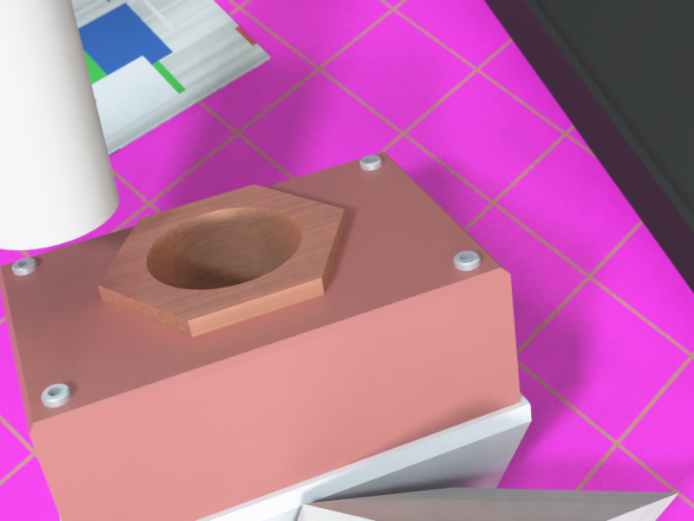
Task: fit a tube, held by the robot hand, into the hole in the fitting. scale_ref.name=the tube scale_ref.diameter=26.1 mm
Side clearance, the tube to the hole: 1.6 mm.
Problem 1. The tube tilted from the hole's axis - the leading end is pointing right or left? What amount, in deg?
2° left
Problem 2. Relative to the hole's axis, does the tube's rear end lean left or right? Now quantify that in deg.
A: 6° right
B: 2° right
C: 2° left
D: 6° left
B
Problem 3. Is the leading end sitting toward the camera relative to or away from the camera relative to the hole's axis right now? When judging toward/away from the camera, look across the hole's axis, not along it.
away
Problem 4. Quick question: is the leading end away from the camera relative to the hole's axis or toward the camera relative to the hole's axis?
away
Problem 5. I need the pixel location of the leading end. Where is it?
(47, 212)
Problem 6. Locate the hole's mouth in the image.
(224, 246)
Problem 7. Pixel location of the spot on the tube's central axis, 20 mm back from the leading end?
(19, 111)
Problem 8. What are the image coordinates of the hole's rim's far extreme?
(210, 212)
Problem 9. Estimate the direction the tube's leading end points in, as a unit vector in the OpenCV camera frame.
[0.11, 0.85, 0.52]
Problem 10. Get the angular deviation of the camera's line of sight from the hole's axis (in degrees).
61
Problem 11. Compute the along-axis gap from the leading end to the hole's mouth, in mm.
11.5
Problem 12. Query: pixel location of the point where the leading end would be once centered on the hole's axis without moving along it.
(211, 191)
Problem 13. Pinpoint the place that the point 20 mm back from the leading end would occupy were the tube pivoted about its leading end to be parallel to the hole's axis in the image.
(15, 111)
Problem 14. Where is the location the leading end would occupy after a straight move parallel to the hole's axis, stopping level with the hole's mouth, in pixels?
(64, 265)
